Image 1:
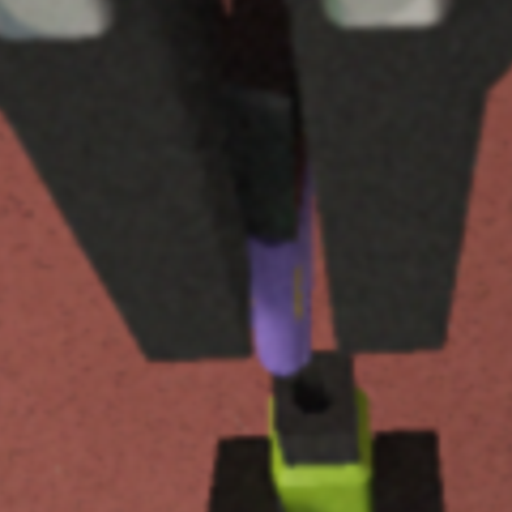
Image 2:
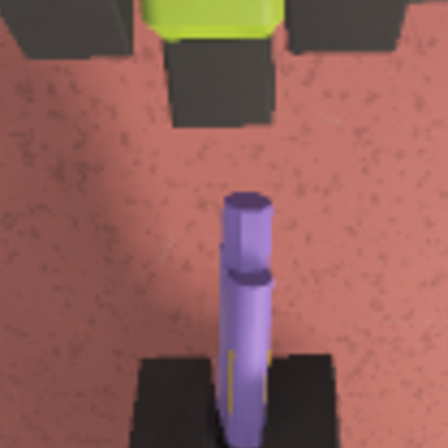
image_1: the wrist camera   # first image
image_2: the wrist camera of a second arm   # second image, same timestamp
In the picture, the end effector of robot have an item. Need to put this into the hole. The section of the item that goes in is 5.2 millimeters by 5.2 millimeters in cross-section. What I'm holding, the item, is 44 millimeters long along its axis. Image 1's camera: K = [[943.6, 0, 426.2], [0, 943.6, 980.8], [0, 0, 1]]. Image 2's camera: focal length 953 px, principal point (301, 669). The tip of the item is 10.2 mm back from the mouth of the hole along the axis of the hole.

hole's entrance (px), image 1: (313, 392)
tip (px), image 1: (288, 345)
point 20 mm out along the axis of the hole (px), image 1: (291, 276)
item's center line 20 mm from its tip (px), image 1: (280, 233)
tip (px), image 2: (247, 200)
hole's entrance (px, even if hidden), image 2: (224, 102)
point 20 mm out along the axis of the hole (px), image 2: (238, 277)
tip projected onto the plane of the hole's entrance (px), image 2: (241, 104)
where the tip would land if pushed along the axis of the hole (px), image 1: (299, 398)
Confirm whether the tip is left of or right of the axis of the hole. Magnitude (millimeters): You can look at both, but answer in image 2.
1.7 mm right
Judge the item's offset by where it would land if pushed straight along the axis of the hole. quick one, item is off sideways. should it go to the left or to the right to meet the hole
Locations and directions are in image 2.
to the left
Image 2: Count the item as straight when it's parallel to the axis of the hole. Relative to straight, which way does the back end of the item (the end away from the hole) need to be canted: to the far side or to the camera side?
Far side
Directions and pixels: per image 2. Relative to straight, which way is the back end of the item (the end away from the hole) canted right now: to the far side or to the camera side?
Camera side
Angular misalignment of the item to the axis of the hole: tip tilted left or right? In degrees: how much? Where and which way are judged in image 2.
6 deg right
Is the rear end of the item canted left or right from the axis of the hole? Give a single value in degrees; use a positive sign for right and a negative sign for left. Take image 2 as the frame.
-6
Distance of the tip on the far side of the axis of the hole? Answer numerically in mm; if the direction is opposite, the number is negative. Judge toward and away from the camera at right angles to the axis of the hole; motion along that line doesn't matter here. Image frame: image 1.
-0.4
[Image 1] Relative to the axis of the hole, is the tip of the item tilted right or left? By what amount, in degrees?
4 deg left
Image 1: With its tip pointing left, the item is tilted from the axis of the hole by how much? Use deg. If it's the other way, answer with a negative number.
4
